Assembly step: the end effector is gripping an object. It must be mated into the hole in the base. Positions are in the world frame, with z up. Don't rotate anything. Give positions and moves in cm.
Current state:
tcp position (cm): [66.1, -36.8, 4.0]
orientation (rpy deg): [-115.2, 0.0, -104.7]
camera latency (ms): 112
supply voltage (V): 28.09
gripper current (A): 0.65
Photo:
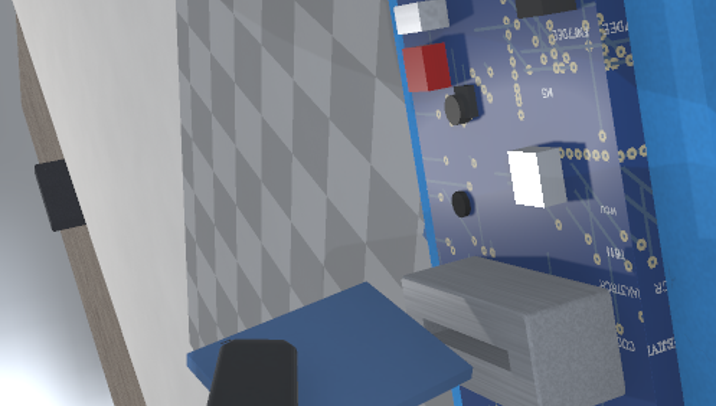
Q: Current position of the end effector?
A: [66.1, -36.8, 4.0]
